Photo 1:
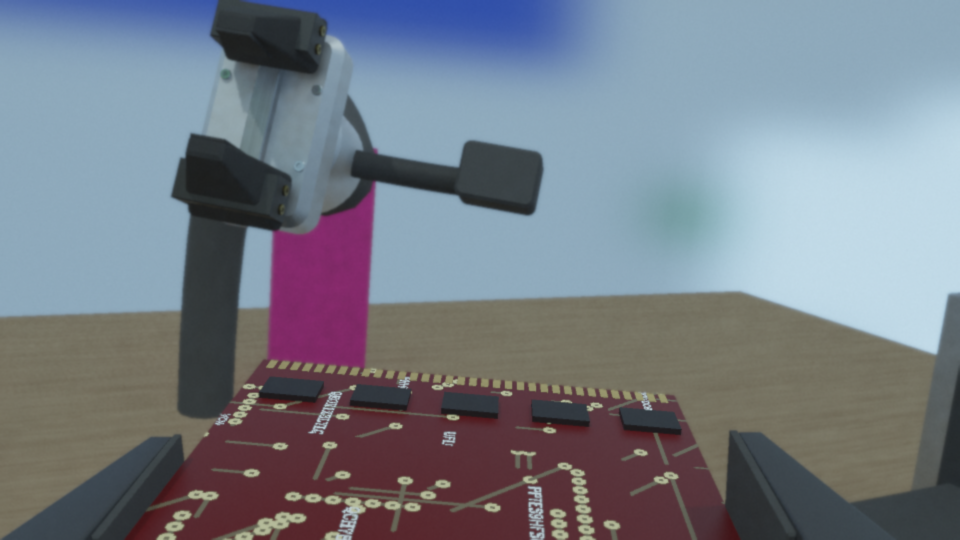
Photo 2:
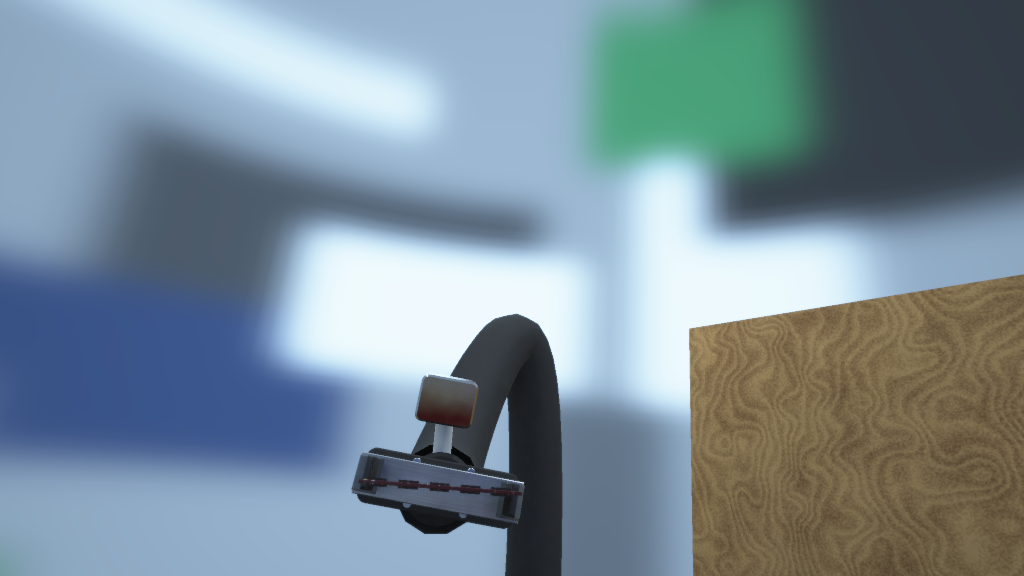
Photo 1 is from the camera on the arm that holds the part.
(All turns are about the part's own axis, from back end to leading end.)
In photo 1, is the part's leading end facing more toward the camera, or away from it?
away

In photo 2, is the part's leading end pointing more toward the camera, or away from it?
toward

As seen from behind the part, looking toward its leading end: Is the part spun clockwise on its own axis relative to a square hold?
yes
